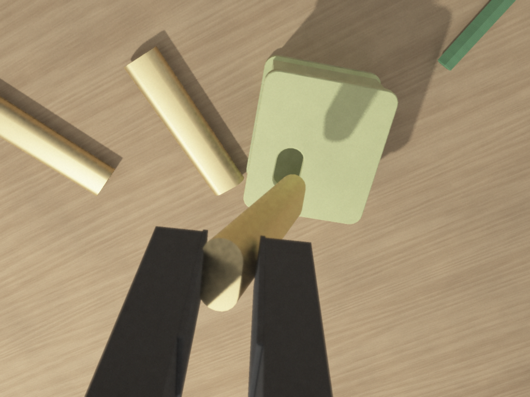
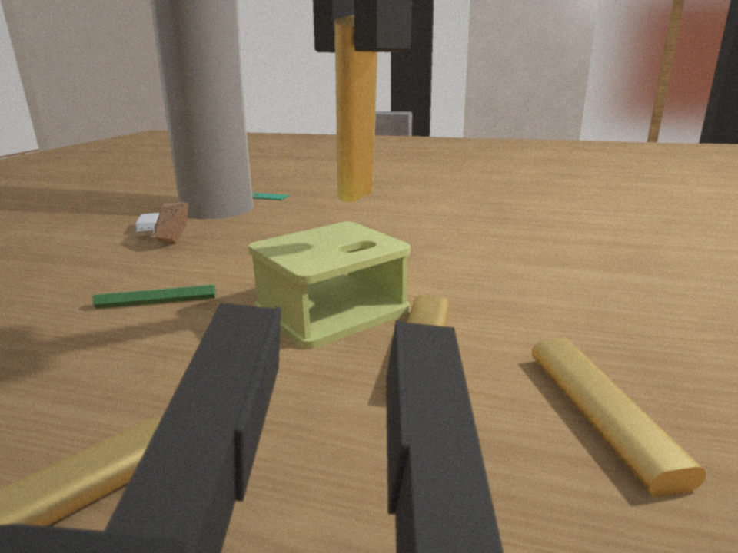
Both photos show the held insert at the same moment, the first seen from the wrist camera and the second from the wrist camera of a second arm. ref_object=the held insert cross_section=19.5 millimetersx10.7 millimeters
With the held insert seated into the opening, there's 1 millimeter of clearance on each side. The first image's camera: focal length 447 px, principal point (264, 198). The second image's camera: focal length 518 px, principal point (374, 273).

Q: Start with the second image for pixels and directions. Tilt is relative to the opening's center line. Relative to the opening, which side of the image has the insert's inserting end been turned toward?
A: Left
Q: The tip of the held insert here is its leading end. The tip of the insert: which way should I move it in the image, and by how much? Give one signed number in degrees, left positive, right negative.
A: -1.8°
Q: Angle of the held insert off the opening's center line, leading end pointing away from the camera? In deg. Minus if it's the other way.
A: 20.0
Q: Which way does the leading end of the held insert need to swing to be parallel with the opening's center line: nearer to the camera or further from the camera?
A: Nearer
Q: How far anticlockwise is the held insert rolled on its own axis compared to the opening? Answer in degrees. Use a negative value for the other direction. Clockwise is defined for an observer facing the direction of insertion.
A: 3.5
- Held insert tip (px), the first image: (291, 197)
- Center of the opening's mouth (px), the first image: (288, 169)
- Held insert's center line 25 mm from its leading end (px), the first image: (276, 213)
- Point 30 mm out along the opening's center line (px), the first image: (291, 199)
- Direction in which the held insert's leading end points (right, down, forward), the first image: [0.27, -0.24, 0.93]
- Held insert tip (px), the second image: (355, 193)
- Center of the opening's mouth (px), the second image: (356, 246)
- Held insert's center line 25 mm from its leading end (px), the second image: (355, 148)
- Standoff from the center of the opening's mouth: 28.2 mm
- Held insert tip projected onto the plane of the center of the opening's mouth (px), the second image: (356, 246)
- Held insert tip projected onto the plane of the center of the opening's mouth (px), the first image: (288, 169)
